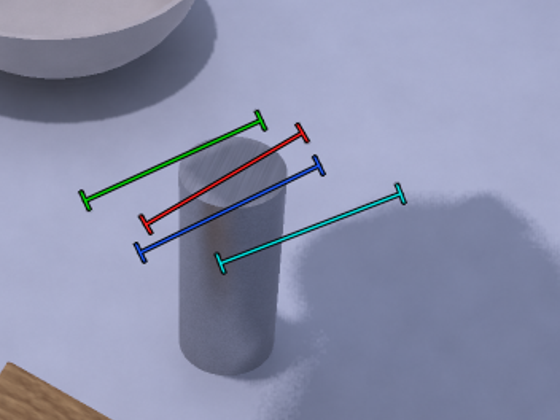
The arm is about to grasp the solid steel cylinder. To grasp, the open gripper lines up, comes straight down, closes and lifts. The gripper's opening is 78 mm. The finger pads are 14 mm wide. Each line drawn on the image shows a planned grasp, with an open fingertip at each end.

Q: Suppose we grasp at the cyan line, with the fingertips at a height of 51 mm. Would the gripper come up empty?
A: Yes.
